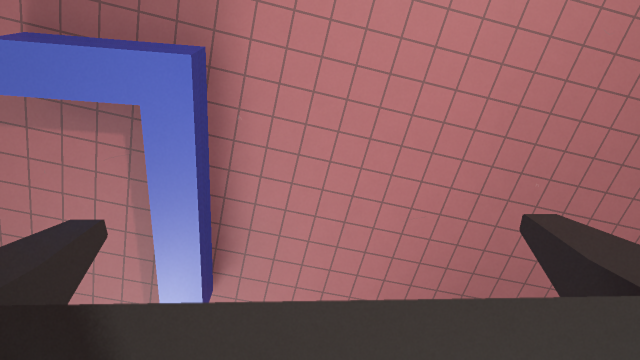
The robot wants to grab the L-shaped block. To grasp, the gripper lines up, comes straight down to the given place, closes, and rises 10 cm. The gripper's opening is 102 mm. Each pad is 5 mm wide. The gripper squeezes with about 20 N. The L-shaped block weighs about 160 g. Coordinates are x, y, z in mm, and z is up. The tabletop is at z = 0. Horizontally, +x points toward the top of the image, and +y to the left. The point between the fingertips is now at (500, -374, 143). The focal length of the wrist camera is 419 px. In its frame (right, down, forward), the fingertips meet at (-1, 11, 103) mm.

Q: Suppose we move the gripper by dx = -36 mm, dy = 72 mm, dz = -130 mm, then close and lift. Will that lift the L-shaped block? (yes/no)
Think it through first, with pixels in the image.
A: Open fingertips: (93, 162) and (276, 160)
Their height above the table: 14 mm
Way in: clear.
The fingers overlap it by 16 mm from their tips.
Width at the pads: 26 mm
Once gripped, the pads press on it about 5° from head-on.
Weight: about 160 g
Center of mass: (154, 160), 13 mm horizontally from the middle of where it's gripped
The pads can hold that.
Answer: yes

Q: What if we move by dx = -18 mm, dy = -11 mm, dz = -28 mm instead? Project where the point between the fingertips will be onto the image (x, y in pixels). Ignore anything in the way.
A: (348, 227)

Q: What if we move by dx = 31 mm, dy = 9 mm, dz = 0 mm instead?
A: (270, 98)

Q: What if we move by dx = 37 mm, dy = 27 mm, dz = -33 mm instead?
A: (217, 48)

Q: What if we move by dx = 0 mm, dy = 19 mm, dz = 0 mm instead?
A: (235, 225)
